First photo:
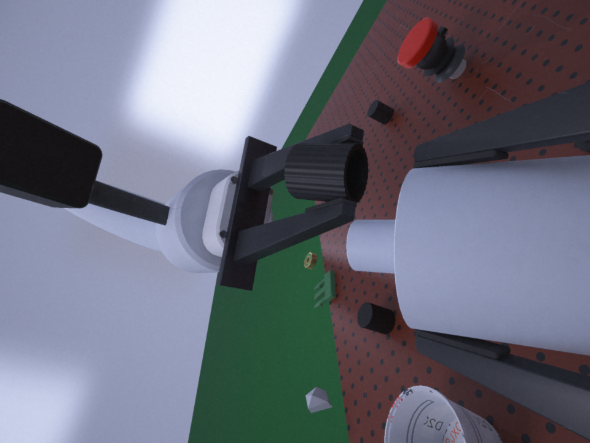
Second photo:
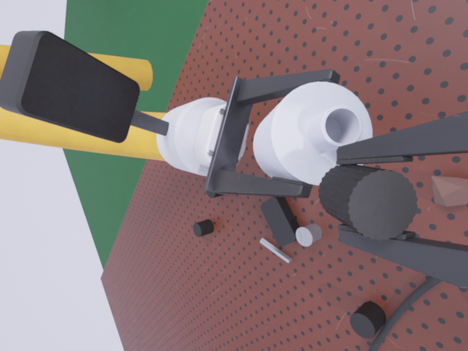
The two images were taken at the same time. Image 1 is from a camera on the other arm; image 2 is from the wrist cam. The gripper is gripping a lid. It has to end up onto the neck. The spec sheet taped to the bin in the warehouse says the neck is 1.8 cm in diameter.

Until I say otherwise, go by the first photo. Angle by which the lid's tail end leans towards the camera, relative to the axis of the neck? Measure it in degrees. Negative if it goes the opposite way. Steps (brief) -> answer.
Leading end at (356, 174)
20 mm back along its center line: (311, 171)
If it were straight, that would be at (310, 177)
The difference has a component of 0.7 px further from the camera
At about 1.19 px/mm, that's 0.7 / 1.19 = 0.6 mm
Its tail end leans asin(0.6 / 20) = 2° that way, so its leading end points nearer to the camera
Answer: -2
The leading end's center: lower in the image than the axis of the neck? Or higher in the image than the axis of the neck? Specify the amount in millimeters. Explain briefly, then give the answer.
Leading end at (356, 174), neck at (355, 245)
Gap along the axis ≈ 2.3 mm
Pushed straight on, it lands at (362, 173)
Its miss has a component of 71.0 px toward the top of the picture
Scale that way ≈ 2.75 px/mm
Offset = 71.0 / 2.75 = 25.8 mm
Answer: higher, 25.8 mm
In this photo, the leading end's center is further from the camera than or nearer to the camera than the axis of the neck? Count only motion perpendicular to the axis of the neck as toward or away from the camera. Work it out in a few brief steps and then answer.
The first photo: leading end at (356, 174), neck at (355, 245)
The second photo: leading end at (345, 191), neck at (342, 125)
Let g be the gap along the axis, d the offset away from the first photo's camera, and s the offset downward in the first photo
s ≈ -25.9 mm
In the first photo it looks 0.3 mm out along the axis: 0.93 g - 0.36 d - 0.04 s = 0.3
In the second photo it looks -7.4 mm out along the axis: 0.46 g + 0.7 d + 0.54 s = -7.4
Solving: g = 2.3 mm, d = 7.9 mm
Answer: further
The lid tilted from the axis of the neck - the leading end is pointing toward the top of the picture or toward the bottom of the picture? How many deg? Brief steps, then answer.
Leading end at (356, 174)
20 mm back along its center line: (311, 171)
If it were straight, that would be at (310, 177)
The difference has a component of 5.8 px toward the top of the picture
At about 2.46 px/mm, that's 5.8 / 2.46 = 2.4 mm
Its tail end leans asin(2.4 / 20) = 7° that way, so its leading end points toward the bottom of the picture
Answer: down, 7°
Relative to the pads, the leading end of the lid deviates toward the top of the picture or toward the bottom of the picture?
down
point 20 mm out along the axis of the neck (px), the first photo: (306, 243)
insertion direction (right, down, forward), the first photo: [0.85, -0.01, -0.53]
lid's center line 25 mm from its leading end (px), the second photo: (382, 205)
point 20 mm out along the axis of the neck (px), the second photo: (369, 115)
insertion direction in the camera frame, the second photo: [-0.07, 0.02, 1.00]
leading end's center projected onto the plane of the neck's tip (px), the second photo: (342, 191)
